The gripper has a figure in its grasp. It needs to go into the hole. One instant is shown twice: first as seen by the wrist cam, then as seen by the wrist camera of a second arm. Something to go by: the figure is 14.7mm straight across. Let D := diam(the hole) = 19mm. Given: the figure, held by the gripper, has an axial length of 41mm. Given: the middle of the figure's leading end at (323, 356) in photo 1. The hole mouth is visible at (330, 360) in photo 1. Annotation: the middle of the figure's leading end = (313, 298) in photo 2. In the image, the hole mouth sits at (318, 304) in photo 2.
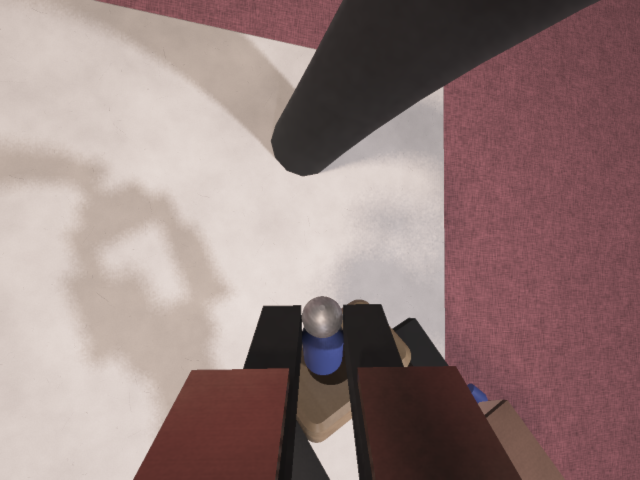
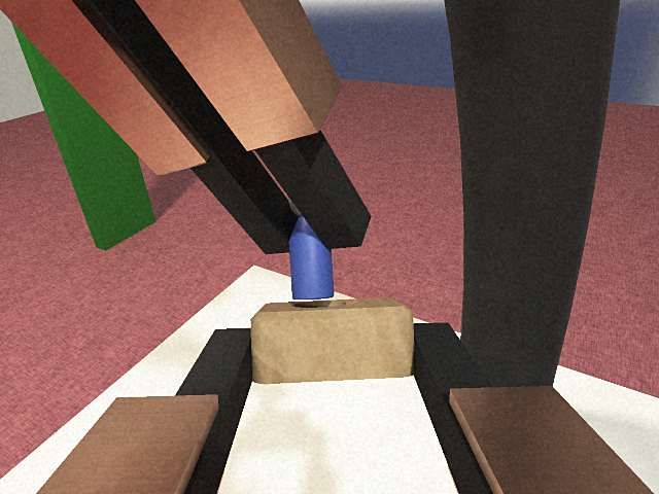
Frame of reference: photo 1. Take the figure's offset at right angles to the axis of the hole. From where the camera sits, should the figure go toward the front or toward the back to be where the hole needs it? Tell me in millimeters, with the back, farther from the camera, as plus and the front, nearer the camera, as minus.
-0.6 mm
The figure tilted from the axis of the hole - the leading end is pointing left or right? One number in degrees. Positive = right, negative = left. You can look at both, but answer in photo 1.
2
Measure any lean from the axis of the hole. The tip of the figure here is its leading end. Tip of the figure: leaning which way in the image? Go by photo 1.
Right
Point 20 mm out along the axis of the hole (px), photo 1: (332, 340)
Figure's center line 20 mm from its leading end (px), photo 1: (322, 335)
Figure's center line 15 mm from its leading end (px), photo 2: (310, 255)
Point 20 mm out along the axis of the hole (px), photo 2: (316, 245)
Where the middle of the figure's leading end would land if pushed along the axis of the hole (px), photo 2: (313, 303)
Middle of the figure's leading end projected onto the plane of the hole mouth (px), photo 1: (322, 358)
